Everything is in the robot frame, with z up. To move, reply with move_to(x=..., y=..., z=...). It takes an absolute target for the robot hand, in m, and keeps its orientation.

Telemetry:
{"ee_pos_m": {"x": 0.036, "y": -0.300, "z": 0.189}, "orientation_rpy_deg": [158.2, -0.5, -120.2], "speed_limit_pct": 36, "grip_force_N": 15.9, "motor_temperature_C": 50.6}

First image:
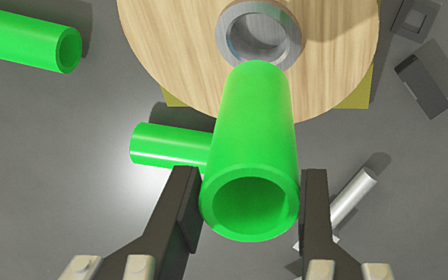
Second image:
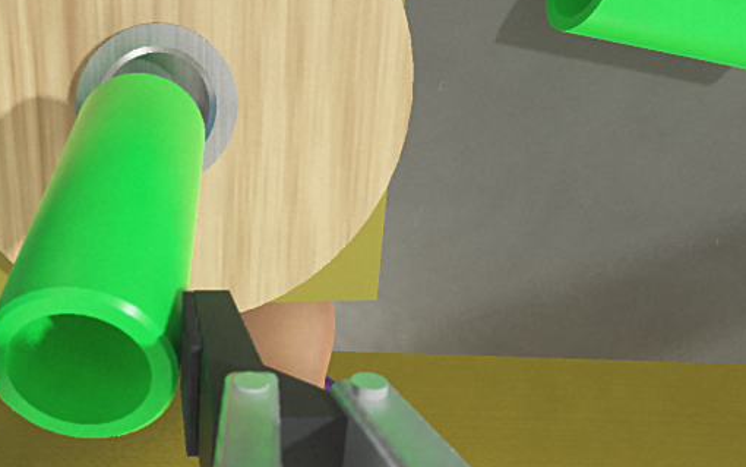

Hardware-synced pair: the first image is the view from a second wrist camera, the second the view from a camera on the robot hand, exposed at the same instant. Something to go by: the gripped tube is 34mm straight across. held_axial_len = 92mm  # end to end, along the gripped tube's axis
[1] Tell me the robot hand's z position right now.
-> 0.189

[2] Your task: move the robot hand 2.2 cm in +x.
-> move_to(x=0.058, y=-0.300, z=0.189)

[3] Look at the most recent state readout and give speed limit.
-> 36%
